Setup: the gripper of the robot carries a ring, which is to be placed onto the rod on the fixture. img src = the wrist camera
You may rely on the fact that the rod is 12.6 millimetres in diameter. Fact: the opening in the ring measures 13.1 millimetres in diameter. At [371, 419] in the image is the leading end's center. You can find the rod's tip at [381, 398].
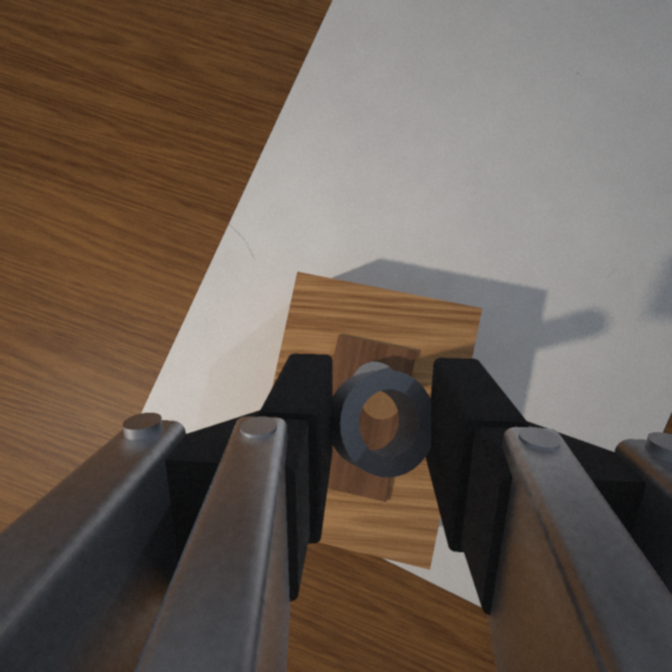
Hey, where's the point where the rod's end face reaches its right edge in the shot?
[401, 398]
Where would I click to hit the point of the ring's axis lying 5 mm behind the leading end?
[381, 421]
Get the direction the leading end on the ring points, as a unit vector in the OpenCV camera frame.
[-0.31, 0.13, 0.94]
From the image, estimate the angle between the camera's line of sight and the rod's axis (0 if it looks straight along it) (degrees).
7
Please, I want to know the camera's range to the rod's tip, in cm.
12.4 cm
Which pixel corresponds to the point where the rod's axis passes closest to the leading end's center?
[390, 417]
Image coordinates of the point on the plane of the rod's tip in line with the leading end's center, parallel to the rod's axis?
[368, 400]
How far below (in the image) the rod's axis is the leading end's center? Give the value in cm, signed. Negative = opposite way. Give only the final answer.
0.05
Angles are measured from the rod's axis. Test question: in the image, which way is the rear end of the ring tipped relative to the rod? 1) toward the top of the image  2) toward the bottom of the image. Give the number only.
1
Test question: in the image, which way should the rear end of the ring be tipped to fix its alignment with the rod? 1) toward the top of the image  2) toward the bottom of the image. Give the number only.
2
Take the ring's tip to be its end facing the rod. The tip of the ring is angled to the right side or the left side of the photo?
It is angled to the left side.
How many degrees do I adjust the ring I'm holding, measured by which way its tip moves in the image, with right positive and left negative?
22°
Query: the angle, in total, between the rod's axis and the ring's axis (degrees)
22
